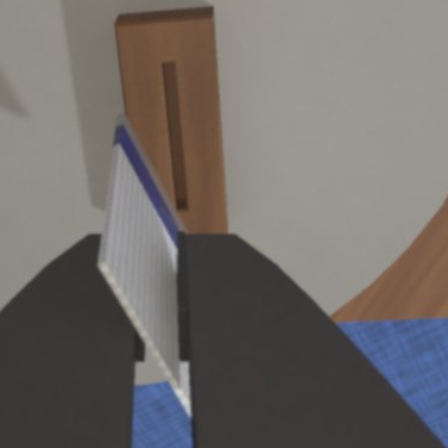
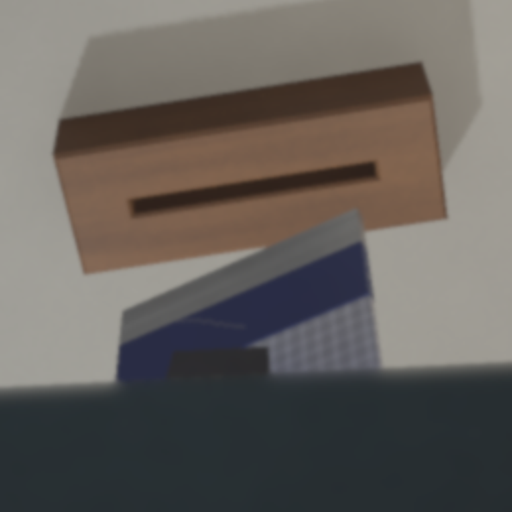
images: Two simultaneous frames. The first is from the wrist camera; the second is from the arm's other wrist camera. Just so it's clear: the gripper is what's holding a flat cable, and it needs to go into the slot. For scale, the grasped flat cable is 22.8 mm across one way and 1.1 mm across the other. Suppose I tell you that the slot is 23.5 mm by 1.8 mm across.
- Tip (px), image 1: (158, 185)
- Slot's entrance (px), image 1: (174, 140)
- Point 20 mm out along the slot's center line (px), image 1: (167, 196)
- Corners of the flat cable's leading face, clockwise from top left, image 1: (116, 115), (124, 112), (196, 249), (189, 251)
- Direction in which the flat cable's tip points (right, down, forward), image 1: [0.00, -0.48, 0.88]
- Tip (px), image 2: (239, 264)
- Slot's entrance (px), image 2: (253, 189)
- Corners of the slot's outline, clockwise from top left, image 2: (129, 200), (375, 162), (377, 178), (133, 216)
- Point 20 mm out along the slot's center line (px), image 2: (264, 334)
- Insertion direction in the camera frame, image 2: [-0.03, -0.39, 0.92]
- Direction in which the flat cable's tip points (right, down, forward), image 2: [0.00, -0.45, 0.90]
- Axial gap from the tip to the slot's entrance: 0.013 m
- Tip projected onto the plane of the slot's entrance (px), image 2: (235, 176)
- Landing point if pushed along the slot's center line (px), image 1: (164, 149)
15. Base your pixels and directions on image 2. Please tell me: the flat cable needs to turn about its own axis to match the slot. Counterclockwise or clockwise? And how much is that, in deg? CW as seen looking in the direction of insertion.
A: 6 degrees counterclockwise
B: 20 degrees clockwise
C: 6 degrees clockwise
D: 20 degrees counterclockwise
B
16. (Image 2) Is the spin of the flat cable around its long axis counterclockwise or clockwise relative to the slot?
Counterclockwise
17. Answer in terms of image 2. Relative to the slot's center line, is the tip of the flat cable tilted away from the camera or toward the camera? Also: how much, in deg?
Toward, 3 degrees
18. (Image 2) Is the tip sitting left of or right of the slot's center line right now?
Left
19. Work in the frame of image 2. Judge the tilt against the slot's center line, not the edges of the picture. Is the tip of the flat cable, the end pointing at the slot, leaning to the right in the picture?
Yes
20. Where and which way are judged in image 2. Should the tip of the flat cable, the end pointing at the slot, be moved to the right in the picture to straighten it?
No
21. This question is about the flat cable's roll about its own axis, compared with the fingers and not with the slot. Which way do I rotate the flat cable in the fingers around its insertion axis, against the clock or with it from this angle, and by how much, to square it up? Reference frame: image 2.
With the clock, 26°
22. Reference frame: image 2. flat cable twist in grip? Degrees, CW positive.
-26°
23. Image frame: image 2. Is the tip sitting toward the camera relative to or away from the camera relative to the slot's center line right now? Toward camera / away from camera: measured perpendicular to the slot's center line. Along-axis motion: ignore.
Toward
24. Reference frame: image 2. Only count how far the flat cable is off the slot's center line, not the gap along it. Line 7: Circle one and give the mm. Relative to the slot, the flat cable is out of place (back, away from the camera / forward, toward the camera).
Forward, toward the camera, 2 mm
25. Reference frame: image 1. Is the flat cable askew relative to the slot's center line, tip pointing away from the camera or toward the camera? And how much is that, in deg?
Toward, 1 degree
